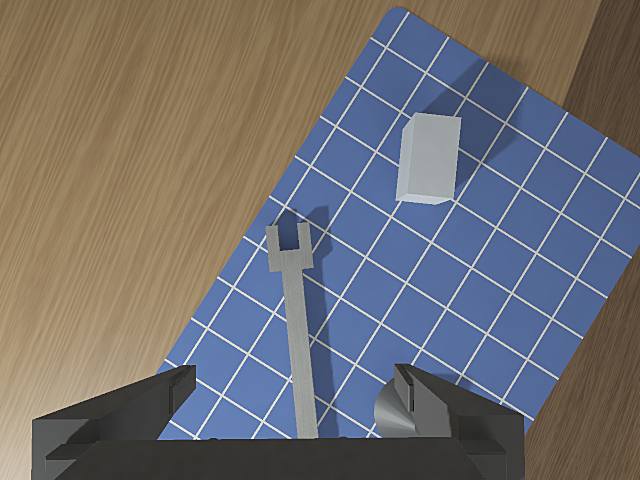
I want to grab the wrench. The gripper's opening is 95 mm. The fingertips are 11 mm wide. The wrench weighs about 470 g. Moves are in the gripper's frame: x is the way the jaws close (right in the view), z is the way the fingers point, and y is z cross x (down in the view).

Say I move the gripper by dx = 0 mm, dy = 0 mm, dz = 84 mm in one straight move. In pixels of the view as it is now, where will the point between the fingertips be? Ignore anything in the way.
(303, 328)

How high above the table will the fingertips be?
76 mm

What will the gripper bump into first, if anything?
Nothing

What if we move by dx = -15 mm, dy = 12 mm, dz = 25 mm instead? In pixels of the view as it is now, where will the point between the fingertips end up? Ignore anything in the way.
(271, 378)

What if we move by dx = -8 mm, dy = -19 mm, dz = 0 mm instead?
(278, 335)

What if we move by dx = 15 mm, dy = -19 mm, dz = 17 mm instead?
(326, 327)

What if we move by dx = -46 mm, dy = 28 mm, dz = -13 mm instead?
(189, 453)

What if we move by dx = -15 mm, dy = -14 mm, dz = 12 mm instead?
(268, 338)

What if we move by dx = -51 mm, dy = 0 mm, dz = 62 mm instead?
(227, 337)

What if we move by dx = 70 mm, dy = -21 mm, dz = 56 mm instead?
(405, 306)

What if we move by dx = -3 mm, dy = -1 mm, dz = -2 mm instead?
(289, 376)
